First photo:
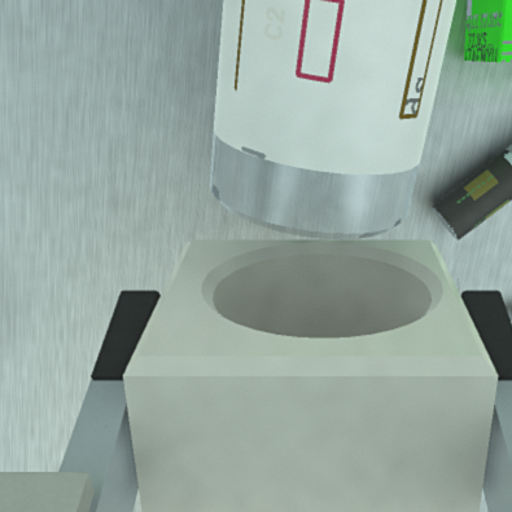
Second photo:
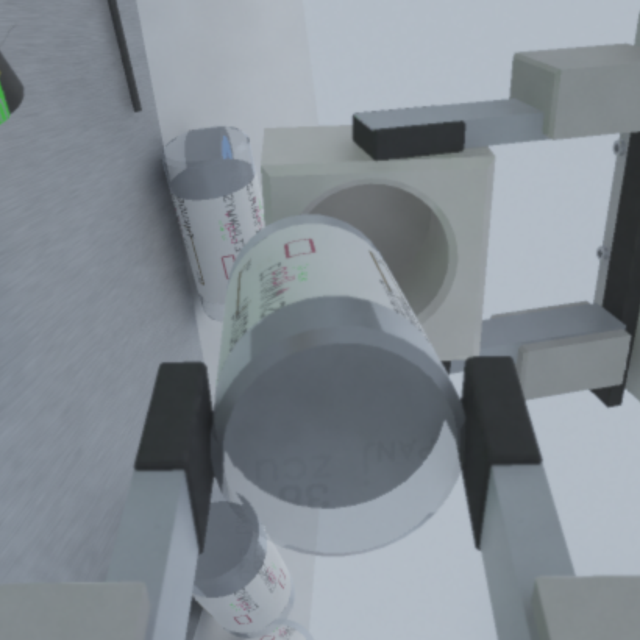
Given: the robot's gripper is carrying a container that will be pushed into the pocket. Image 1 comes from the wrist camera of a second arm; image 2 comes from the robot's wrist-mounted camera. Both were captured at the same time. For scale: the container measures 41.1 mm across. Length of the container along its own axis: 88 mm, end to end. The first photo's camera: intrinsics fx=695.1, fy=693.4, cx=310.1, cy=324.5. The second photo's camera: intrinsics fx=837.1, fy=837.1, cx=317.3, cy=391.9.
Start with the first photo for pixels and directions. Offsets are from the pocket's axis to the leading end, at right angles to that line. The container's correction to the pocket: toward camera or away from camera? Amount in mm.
Toward camera, 16.6 mm.

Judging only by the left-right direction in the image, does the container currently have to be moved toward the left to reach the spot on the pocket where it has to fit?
No

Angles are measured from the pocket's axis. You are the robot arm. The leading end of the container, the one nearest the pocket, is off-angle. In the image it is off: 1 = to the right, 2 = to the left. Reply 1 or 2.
2

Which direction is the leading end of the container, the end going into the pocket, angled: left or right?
left

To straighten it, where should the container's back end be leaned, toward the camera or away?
It should be leaned away from the camera.

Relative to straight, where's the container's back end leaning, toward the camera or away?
It's leaning toward the camera.

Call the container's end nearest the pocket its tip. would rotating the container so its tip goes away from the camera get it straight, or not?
no
